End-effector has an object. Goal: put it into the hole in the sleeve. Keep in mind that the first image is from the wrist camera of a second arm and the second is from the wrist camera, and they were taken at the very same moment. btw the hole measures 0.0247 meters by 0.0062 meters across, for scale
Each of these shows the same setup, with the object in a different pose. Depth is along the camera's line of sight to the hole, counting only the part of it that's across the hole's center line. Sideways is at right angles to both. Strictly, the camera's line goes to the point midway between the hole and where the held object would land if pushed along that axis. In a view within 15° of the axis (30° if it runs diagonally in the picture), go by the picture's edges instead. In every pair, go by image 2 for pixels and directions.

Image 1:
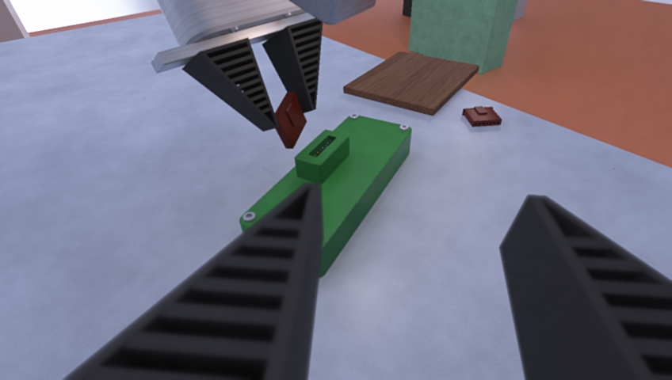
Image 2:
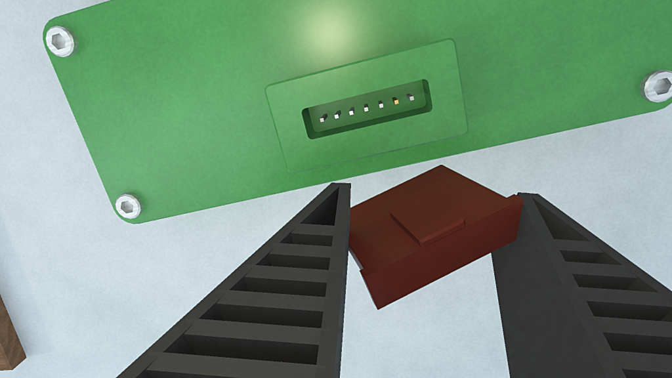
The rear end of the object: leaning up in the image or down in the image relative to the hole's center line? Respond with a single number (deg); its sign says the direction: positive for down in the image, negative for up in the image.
+1
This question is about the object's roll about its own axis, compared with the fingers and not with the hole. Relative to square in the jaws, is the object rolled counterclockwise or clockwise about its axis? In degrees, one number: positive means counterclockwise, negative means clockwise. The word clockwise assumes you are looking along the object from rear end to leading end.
+24
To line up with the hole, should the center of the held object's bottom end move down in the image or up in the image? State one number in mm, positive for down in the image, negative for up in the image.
-17.1
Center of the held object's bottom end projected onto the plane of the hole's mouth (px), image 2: [390, 195]
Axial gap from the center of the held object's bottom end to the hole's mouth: 3.7 mm

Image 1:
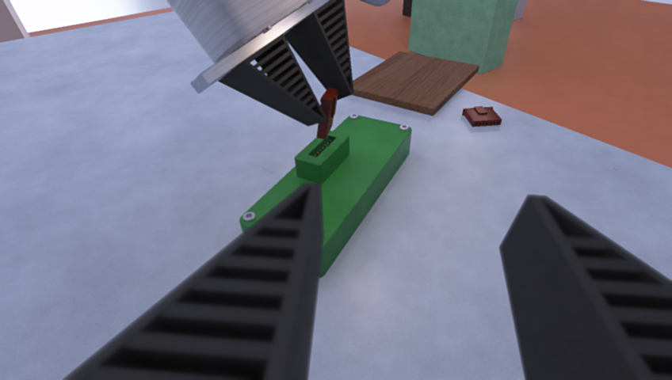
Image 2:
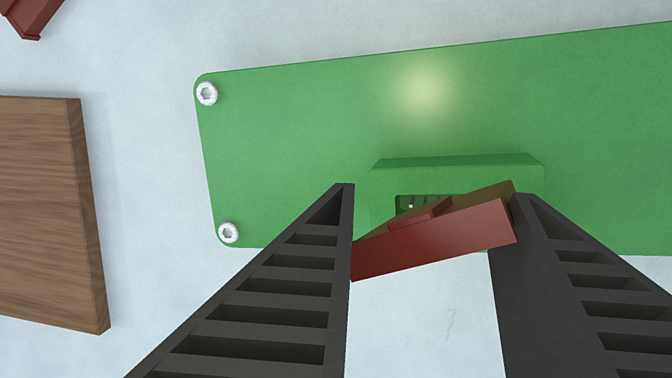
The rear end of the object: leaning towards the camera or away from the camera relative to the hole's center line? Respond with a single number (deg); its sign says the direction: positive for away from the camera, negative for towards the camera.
-5
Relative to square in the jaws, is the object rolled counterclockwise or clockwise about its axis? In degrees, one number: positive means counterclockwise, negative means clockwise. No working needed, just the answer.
+26
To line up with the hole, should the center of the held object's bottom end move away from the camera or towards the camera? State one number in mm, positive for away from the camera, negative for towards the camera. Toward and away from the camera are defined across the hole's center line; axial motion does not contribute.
+2.1
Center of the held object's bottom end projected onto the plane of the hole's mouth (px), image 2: [451, 198]
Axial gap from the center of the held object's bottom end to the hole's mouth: 10.3 mm

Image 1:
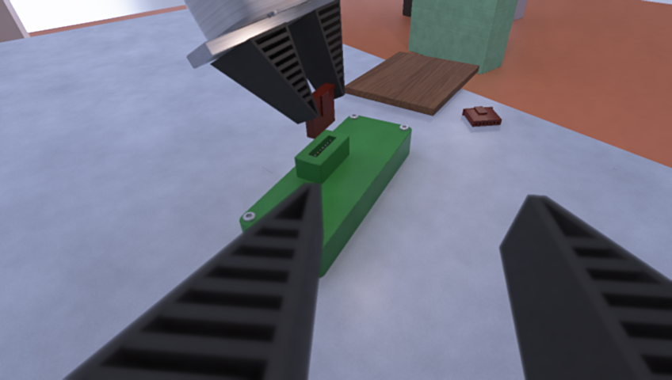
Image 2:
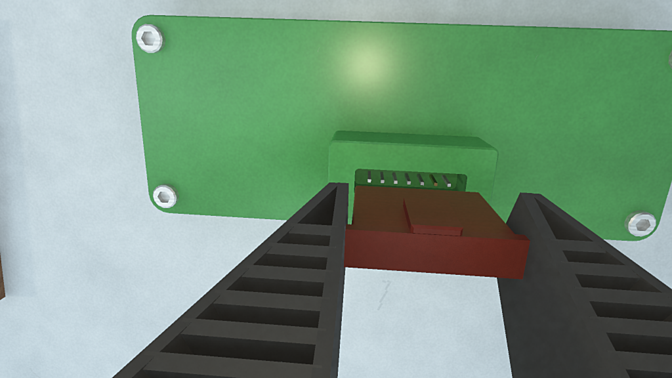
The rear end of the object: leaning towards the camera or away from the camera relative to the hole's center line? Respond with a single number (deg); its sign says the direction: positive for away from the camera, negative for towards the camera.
0
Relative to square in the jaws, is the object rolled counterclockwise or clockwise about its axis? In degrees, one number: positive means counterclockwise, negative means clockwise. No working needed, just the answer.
0
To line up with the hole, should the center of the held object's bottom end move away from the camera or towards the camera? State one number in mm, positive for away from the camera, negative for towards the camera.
0.0
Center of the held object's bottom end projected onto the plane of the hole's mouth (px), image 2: [409, 184]
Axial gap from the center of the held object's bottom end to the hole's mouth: 11.6 mm
